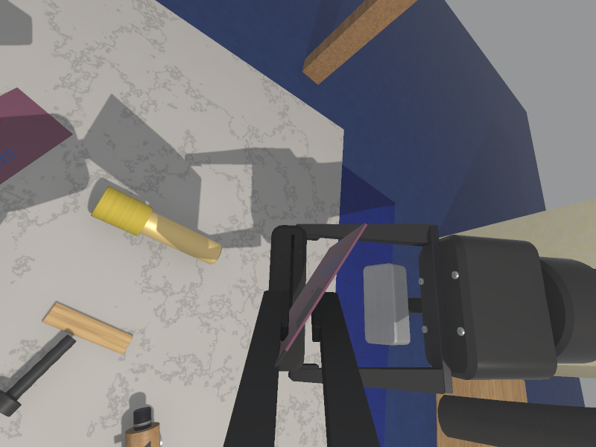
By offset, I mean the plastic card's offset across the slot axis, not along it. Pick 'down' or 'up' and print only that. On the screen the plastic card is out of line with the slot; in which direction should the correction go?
up

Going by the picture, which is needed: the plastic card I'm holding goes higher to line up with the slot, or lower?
higher

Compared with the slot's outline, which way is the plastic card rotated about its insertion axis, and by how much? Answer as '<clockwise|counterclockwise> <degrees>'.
clockwise 32

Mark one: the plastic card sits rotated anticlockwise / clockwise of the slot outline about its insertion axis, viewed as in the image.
clockwise

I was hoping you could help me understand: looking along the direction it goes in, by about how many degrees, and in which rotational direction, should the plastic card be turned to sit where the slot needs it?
32° counterclockwise

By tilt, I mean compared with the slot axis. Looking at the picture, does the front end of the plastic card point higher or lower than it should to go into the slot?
higher

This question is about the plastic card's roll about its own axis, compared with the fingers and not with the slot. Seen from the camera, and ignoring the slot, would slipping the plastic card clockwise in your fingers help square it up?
No

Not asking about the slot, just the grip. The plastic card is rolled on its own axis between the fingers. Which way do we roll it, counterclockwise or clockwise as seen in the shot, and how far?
Counterclockwise, 32°

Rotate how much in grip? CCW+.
+32°

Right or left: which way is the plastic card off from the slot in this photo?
It's off to the right.

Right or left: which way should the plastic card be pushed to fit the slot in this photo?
It should be pushed to the left.
